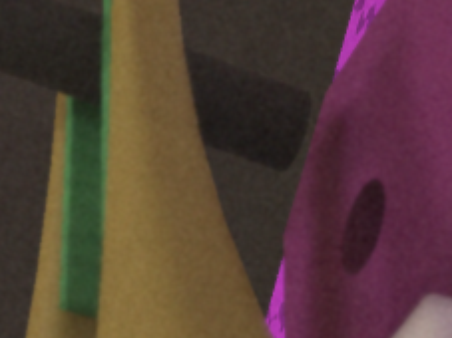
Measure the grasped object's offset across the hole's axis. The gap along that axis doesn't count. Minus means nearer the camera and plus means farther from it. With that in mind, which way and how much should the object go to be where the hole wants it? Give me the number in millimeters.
-12.0 mm

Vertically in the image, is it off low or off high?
High
